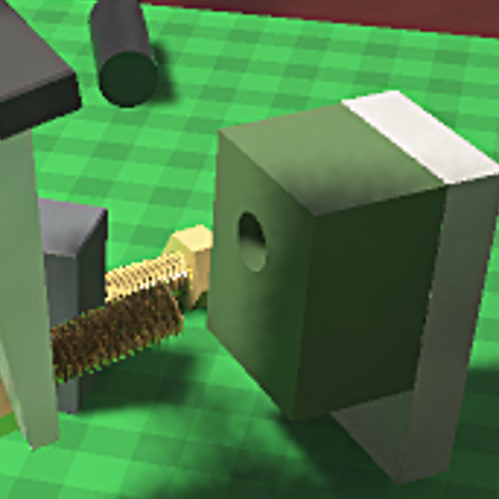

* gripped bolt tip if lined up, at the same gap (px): [137, 268]
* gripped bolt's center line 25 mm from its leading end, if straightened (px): [58, 334]
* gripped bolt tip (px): [172, 307]
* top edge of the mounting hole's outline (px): [245, 212]
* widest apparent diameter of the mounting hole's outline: 61 px
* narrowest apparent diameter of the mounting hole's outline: 27 px
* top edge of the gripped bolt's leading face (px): [161, 280]
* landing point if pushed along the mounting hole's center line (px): [289, 278]
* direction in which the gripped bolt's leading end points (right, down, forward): [0.91, -0.40, 0.15]
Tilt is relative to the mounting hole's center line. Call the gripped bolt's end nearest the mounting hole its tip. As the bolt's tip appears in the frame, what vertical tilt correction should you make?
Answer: Tip tilted down
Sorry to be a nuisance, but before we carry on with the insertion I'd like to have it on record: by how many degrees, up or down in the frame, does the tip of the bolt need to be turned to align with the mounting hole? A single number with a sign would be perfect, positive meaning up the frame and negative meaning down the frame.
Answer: -8.9°
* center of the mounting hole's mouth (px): [251, 241]
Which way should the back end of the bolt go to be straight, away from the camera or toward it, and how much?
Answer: Toward the camera, 7.0 degrees.
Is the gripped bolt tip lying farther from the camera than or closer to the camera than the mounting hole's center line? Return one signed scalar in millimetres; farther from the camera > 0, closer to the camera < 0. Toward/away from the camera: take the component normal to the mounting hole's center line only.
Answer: -13.5
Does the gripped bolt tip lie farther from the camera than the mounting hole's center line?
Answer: no
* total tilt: 11.3 deg
